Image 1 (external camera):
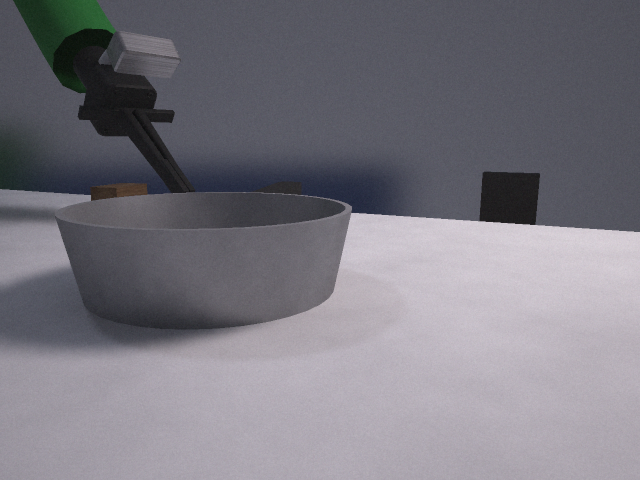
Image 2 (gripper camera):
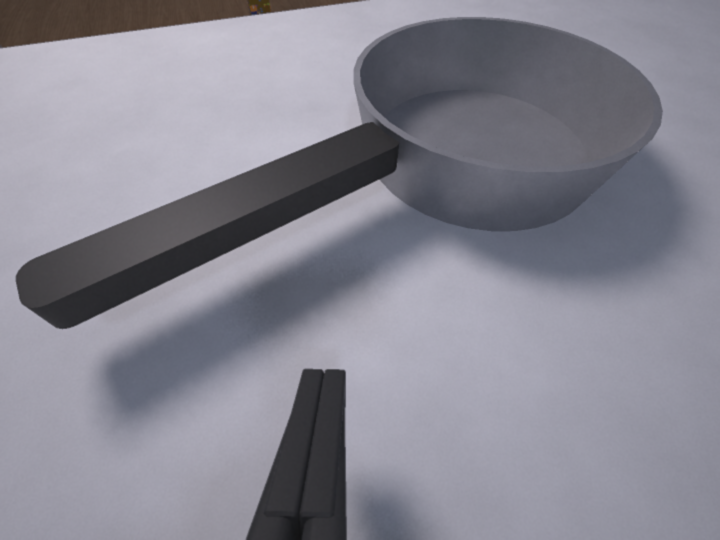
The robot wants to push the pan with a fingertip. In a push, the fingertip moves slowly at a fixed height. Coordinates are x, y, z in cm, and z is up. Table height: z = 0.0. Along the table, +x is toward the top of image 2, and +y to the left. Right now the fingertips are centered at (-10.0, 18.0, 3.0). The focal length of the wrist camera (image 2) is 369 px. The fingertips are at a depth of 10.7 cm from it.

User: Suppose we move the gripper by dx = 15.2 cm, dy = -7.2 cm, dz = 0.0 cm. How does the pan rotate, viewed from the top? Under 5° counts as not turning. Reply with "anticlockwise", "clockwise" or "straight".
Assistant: straight
